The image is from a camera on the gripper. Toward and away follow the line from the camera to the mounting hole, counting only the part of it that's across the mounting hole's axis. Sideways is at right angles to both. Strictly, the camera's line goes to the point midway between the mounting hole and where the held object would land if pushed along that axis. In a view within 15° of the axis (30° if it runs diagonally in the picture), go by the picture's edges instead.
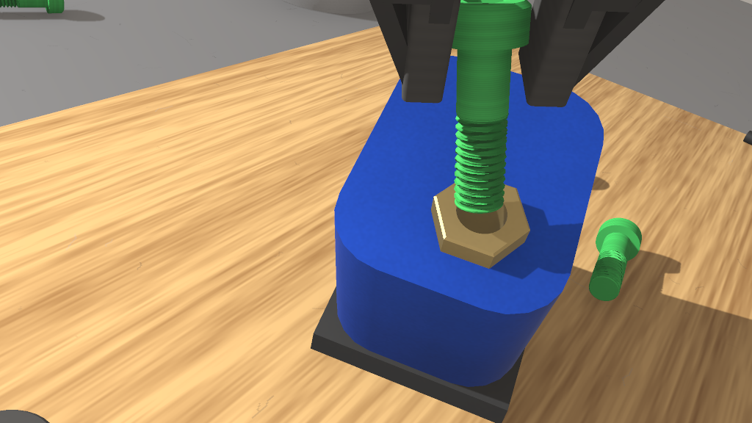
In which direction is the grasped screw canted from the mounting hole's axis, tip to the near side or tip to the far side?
Near side
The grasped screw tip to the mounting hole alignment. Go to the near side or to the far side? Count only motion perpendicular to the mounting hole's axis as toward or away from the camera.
Far side
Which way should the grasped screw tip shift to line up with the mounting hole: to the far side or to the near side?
Far side
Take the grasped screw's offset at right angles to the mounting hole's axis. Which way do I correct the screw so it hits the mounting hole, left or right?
right
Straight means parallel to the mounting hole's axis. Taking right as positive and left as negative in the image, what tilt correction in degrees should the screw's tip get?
-14°
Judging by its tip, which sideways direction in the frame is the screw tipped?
Right
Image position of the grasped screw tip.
(478, 203)
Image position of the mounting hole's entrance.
(481, 211)
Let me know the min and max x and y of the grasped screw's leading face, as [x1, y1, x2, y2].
[454, 193, 503, 214]
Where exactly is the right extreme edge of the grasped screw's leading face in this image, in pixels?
(502, 205)
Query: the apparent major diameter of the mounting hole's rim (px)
52
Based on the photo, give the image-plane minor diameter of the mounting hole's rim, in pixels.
42
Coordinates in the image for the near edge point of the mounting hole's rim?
(475, 232)
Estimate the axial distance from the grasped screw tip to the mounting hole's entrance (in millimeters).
4
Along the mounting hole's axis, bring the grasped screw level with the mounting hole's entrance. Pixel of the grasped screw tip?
(474, 216)
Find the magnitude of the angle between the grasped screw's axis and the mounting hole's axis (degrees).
32
